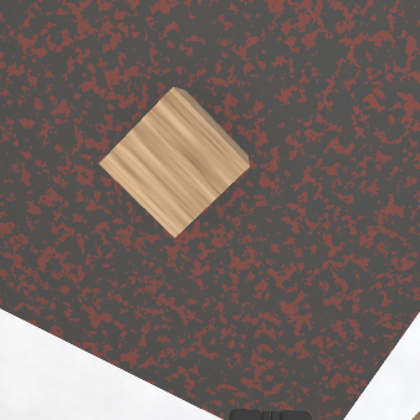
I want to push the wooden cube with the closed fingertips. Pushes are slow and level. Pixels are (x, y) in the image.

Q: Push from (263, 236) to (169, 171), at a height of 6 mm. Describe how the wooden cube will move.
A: It slides, and turns clockwise by about 50° (seen from above).
